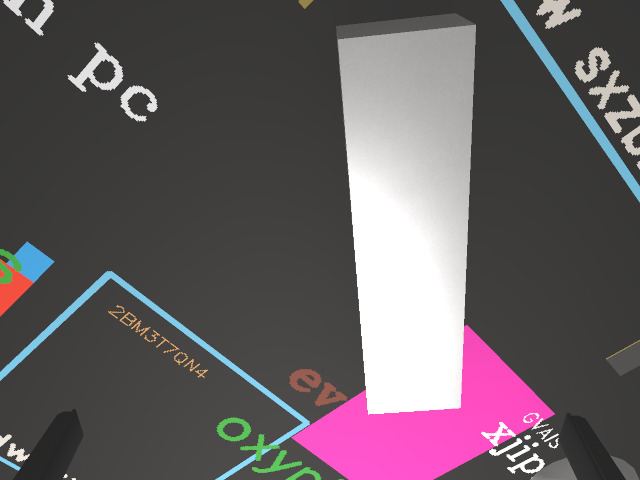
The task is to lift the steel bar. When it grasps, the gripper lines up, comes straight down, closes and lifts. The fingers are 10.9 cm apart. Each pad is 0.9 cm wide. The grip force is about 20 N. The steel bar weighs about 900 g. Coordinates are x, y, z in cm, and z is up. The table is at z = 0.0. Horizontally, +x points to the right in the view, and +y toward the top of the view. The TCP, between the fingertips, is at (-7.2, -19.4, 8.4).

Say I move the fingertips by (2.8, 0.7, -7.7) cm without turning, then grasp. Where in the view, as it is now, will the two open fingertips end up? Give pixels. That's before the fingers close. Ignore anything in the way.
(246, 232) and (561, 234)

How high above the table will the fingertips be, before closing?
0.7 cm

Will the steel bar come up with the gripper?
Yes

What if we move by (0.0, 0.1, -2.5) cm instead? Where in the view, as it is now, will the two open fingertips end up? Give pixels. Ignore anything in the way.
(116, 347) and (526, 350)

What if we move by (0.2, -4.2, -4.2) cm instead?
(164, 408) and (490, 411)

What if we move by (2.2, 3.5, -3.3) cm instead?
(190, 220) and (631, 223)

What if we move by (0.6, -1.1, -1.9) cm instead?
(139, 395) and (547, 399)

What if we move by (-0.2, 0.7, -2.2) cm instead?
(101, 335) and (529, 338)
